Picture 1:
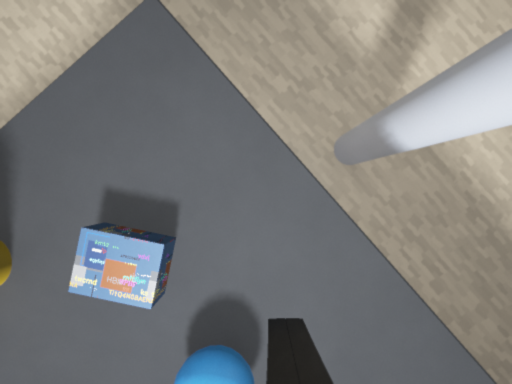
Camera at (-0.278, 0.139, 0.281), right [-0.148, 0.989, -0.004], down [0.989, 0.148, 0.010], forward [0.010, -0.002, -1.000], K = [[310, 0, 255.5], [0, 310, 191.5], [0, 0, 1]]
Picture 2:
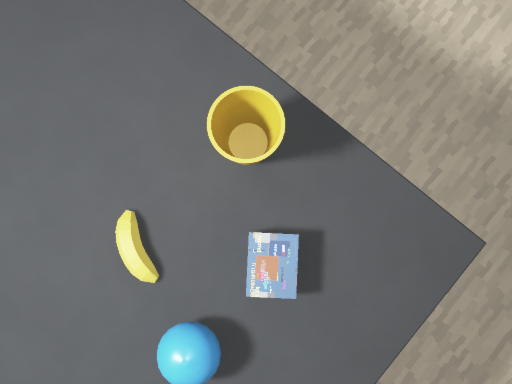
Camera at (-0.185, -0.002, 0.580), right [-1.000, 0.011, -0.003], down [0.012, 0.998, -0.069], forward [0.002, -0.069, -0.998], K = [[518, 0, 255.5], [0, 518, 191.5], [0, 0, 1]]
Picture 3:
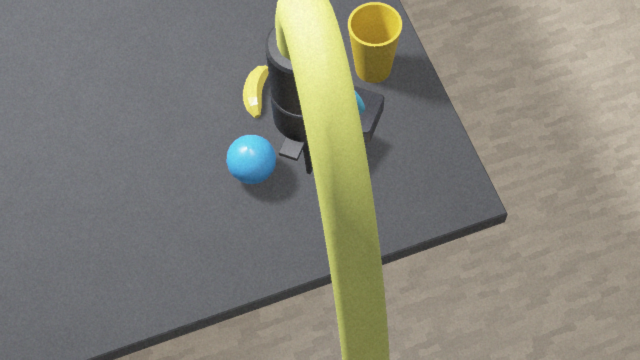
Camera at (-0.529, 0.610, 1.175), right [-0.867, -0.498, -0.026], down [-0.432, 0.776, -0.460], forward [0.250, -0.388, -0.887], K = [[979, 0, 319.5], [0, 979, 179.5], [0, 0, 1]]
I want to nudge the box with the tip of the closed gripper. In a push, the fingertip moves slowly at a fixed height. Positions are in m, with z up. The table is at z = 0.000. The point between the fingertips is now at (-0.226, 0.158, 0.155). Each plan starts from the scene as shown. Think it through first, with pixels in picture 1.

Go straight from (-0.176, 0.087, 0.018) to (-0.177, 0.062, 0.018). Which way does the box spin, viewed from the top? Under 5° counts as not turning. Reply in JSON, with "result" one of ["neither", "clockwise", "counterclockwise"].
Center of mass: (126, 262)
Path: (179, 299) to (150, 293)
Looking along the push, its line passes 0.021 m left of the center of mass.
Pushing on the left turns it clockwise.
Answer: {"result": "clockwise"}

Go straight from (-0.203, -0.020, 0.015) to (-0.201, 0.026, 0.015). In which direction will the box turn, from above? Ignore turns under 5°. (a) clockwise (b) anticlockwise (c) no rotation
Center of mass: (126, 262)
Path: (62, 247) to (114, 258)
The line of the push goes through the center of mass.
That leaves almost no lever to turn it.
Answer: c

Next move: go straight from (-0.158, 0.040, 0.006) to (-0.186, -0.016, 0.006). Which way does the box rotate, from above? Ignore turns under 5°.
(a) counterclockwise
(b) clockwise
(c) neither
Center of mass: (126, 262)
Path: (127, 306) to (70, 266)
Looking along the push, its line passes 0.037 m left of the center of mass.
Pushing on the left turns it clockwise.
Answer: b

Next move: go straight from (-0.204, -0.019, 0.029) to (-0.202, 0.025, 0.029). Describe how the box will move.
Center of mass: (126, 262)
Path: (52, 250) to (106, 261)
Looking along the push, its line passes 0.001 m left of the center of mass.
That leaves almost no lever to turn it.
Answer: It slides along with almost no turn.
